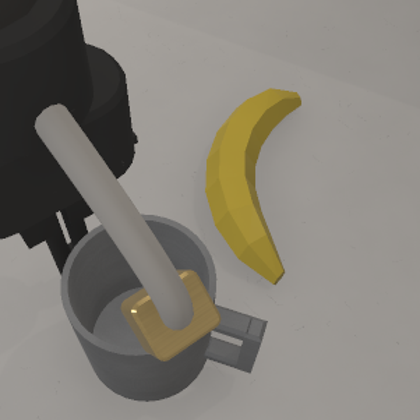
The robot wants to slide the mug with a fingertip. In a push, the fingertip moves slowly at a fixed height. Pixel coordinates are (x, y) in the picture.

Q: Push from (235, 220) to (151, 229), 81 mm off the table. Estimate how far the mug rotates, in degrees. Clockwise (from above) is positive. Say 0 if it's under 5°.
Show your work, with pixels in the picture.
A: In the picture, it goes mostly left.
The center of mass is at (155, 320). Projected to the push's height, it's at (150, 287).
The push's line passes above the center of mass.
Pushing left, above the center of mass, turns it counterclockwise.
Answer: -30
